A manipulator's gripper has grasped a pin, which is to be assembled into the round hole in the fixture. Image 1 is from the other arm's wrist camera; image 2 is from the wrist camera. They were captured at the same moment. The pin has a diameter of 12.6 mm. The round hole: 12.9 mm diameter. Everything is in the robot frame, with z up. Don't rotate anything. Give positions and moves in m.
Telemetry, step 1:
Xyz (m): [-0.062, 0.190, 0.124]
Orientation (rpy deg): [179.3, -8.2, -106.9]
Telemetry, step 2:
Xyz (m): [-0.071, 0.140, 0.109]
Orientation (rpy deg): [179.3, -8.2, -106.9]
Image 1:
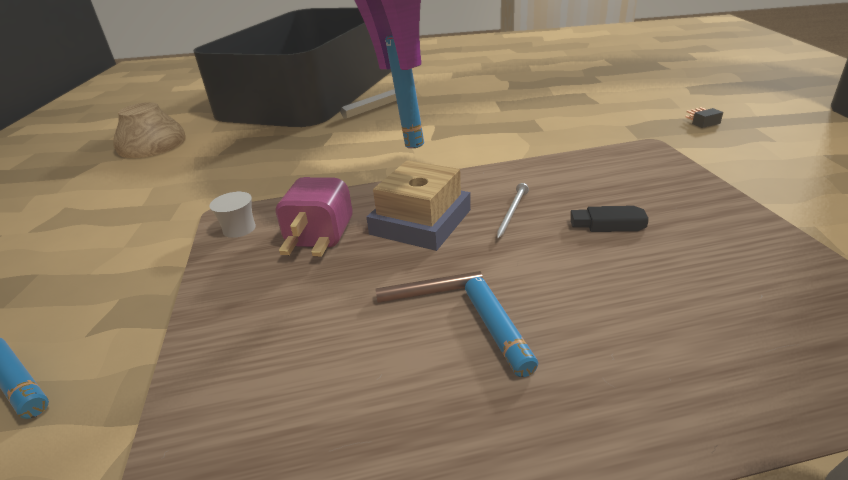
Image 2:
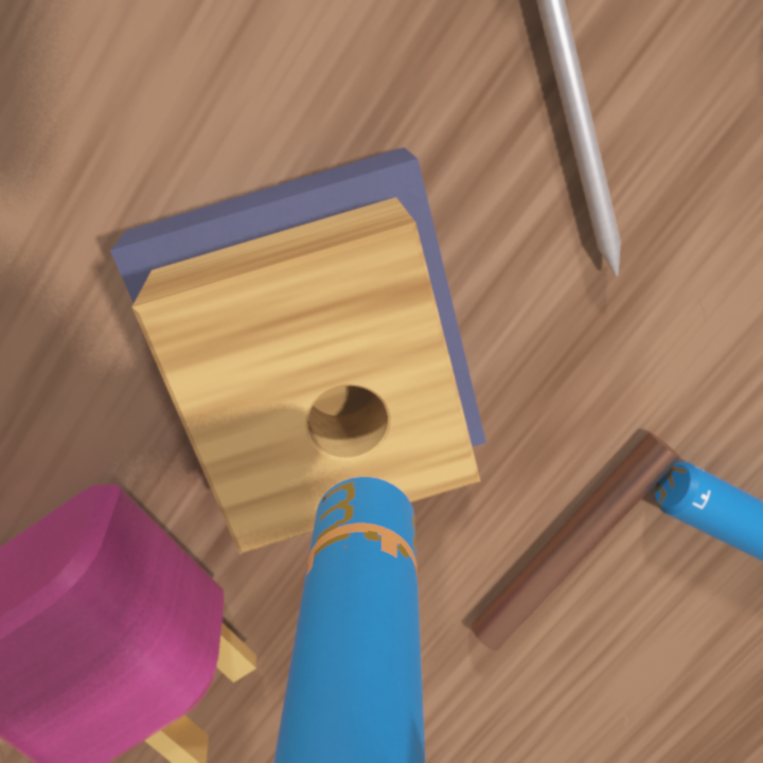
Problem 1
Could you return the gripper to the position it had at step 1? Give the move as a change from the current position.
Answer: [0.009, 0.050, 0.015]
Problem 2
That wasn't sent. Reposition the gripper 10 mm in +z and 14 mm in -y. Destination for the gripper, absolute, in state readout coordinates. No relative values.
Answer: [-0.071, 0.126, 0.119]
